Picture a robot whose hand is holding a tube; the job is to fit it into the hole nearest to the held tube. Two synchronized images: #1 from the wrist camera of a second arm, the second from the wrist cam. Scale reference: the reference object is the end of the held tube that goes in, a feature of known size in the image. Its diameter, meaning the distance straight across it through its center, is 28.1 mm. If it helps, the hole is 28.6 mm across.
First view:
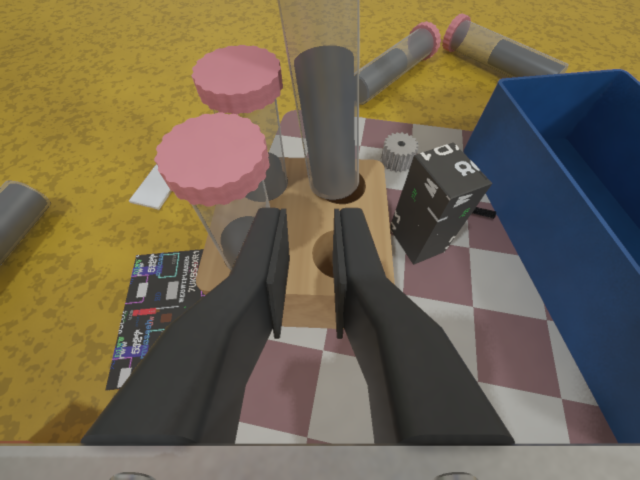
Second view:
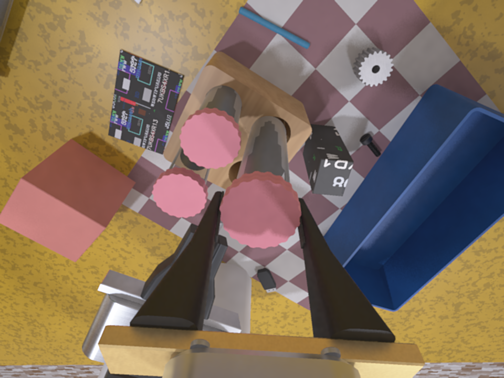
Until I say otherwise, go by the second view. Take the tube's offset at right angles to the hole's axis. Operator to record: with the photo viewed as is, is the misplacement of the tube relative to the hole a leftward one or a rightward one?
Leftward
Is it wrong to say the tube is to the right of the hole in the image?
Yes
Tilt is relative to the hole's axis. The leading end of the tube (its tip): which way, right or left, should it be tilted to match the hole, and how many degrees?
Left, 2°
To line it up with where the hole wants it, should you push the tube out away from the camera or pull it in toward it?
Push out
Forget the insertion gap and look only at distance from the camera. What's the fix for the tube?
Move it away from the camera.
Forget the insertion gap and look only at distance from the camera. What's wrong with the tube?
Too close to the camera.
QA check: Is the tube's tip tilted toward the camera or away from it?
The tip is tilted 7° away from the camera.
